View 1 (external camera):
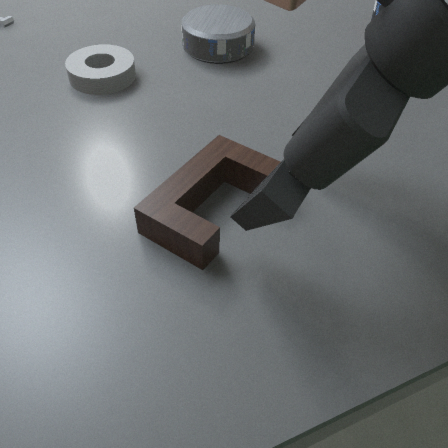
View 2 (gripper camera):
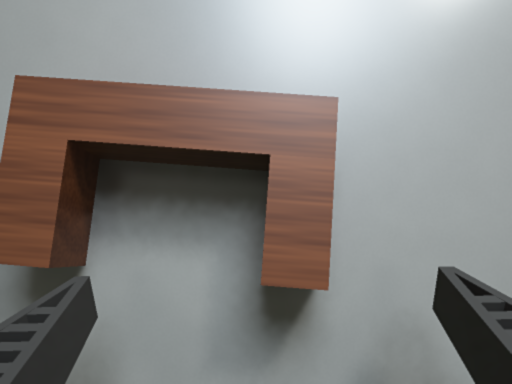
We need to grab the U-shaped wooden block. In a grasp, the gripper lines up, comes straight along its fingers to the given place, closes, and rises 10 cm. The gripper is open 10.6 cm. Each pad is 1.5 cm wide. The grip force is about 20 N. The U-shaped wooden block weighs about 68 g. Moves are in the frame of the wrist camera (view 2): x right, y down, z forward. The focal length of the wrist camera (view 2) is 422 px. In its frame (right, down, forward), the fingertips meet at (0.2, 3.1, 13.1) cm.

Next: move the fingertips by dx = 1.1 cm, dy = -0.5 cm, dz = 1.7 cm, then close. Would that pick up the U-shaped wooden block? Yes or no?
Yes

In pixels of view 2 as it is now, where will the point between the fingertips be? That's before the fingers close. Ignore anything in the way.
(294, 266)

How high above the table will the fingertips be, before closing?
1.1 cm

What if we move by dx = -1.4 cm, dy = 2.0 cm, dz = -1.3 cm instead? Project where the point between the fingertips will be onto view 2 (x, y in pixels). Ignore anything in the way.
(215, 376)

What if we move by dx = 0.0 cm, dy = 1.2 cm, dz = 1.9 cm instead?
(262, 312)

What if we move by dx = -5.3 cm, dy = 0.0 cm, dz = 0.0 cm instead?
(91, 292)
